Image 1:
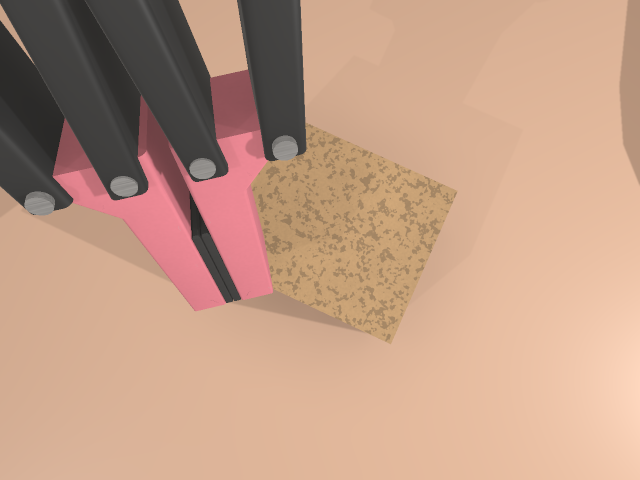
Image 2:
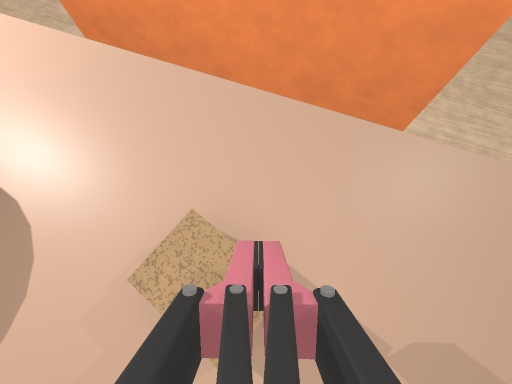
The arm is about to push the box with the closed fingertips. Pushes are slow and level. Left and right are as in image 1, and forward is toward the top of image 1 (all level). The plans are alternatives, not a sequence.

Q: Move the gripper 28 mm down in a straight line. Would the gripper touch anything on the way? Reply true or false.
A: true

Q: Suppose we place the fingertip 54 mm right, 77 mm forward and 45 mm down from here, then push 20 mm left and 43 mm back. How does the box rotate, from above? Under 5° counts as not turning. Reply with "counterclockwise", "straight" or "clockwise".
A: straight

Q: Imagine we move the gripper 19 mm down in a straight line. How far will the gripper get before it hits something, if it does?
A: About 12 mm
